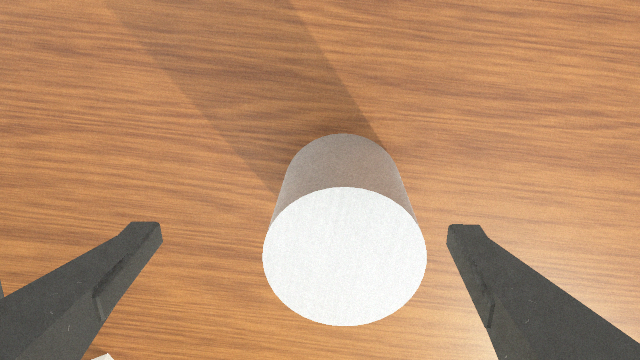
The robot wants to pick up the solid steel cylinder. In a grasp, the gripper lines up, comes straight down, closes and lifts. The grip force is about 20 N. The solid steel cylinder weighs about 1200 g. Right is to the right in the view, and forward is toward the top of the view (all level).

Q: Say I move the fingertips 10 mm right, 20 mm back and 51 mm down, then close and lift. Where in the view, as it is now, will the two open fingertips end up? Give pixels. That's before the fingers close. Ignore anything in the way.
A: (238, 214) and (434, 215)

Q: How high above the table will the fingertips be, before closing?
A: 28 mm

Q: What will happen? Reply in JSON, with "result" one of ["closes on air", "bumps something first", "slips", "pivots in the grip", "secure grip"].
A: {"result": "secure grip"}
